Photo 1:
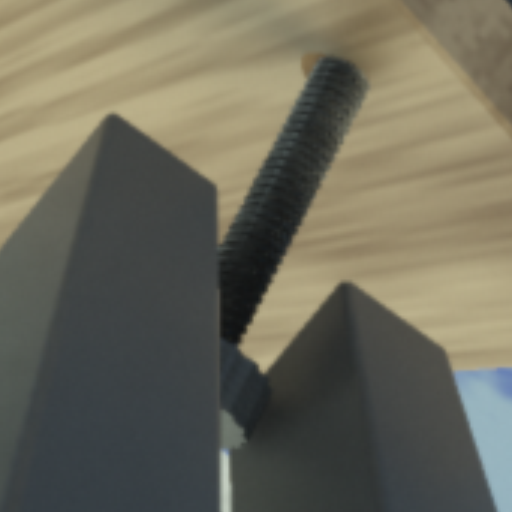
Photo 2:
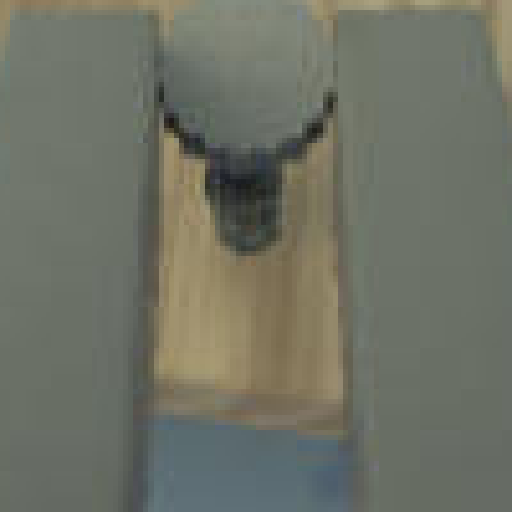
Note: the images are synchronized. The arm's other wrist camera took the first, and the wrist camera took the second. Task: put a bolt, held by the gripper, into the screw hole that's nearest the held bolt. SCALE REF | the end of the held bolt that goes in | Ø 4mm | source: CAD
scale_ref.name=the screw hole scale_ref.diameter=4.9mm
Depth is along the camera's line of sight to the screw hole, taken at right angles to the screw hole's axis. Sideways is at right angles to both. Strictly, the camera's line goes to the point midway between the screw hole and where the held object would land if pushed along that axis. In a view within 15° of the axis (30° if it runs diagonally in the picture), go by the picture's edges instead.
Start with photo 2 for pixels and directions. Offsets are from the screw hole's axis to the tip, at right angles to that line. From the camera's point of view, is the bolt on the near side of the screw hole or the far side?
The near side.
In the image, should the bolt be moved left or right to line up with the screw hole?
Left
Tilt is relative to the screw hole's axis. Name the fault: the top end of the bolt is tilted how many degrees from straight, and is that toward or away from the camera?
4 degrees toward the camera
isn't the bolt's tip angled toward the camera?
no
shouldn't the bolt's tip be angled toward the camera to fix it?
yes
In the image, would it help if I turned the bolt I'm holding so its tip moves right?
No
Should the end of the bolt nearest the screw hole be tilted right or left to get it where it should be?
left
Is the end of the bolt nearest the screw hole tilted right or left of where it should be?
right
